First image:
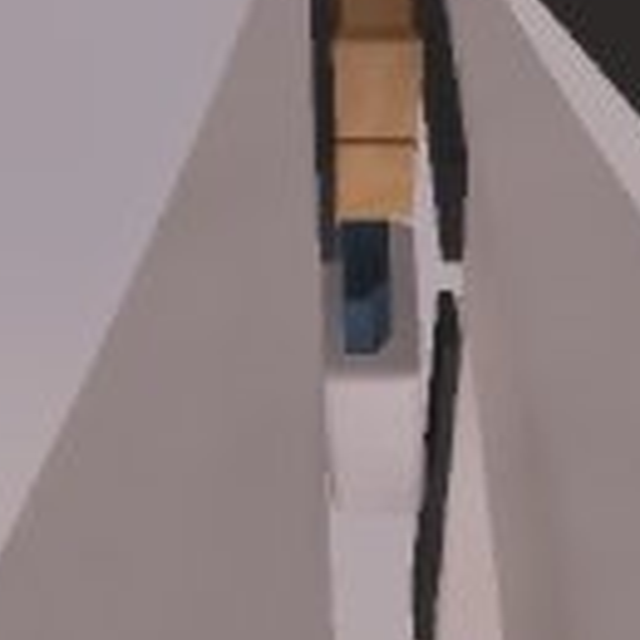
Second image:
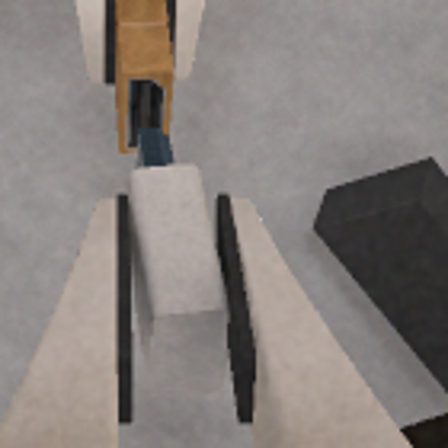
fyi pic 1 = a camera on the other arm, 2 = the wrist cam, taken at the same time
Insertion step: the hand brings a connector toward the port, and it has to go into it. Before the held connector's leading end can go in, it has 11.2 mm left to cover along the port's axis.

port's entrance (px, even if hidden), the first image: (366, 144)
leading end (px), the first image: (364, 238)
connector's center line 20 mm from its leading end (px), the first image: (372, 360)
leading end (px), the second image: (152, 159)
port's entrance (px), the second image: (145, 113)
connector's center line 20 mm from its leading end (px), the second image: (173, 270)
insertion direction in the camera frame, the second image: [-0.05, -0.72, 0.69]
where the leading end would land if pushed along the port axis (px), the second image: (146, 104)
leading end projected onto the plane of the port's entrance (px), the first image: (367, 162)
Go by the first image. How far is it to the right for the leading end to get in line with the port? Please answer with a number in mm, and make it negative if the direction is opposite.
-0.2
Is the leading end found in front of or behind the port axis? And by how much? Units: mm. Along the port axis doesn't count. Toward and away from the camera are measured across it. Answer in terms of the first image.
2.1 mm in front
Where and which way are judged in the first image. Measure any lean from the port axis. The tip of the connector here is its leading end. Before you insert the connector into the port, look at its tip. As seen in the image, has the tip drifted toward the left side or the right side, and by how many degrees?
The left side, 4 degrees
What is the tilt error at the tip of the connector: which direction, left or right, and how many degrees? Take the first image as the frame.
Left, 4°
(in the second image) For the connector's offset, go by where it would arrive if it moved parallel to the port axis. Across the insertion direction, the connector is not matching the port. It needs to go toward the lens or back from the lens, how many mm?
Back from the lens, 2.1 mm.
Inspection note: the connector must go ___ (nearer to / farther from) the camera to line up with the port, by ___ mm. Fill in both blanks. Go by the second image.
Farther from, 2.1 mm
